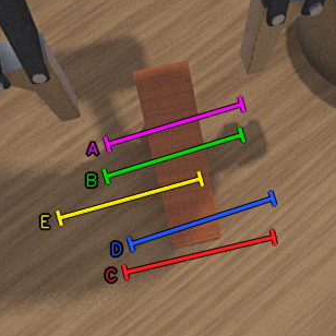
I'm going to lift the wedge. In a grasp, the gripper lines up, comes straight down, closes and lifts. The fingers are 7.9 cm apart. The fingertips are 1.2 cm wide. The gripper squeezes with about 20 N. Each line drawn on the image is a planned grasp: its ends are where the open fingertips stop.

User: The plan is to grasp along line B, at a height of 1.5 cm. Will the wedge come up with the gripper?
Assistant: Yes.
